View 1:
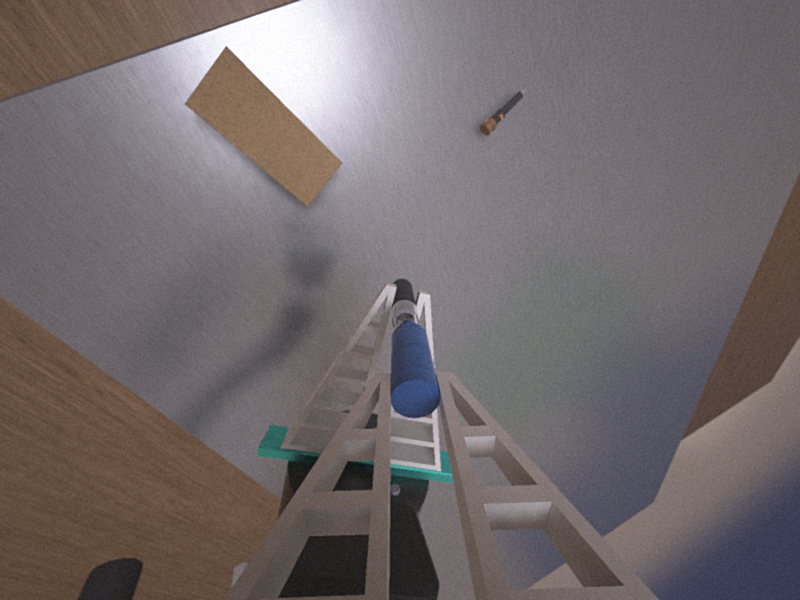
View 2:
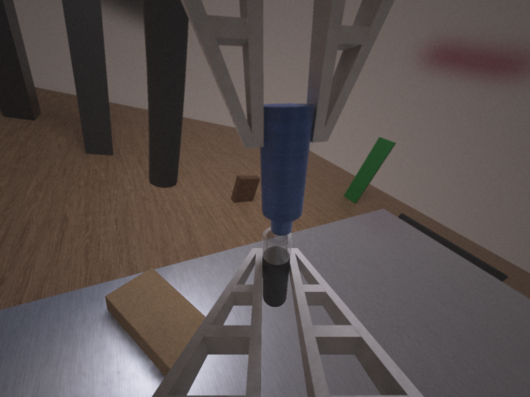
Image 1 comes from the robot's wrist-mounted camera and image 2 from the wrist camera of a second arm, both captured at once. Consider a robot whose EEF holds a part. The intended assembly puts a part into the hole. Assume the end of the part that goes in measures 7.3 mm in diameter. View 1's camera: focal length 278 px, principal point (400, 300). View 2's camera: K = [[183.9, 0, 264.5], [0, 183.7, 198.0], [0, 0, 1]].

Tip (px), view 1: (408, 327)
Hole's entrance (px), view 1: (405, 321)
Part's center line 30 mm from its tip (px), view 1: (413, 379)
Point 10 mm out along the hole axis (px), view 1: (406, 334)
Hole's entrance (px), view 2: (277, 235)
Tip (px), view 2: (281, 229)
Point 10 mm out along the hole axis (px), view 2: (278, 212)
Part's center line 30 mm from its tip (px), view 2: (284, 138)
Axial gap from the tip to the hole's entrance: 3.6 mm
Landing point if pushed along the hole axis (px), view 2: (280, 237)
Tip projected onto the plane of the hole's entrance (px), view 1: (407, 323)

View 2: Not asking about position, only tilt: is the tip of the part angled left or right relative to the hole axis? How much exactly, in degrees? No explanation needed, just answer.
Right, 1°

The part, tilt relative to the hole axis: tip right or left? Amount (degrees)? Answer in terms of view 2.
Right, 1°

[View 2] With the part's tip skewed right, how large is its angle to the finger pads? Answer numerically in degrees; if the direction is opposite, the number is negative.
0

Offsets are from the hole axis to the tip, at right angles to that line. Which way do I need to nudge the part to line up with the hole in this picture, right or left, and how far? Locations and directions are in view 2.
Left, 1.3 mm

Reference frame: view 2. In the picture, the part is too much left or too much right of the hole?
Too much right

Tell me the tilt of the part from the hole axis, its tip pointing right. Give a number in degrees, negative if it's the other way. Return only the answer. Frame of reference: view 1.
1
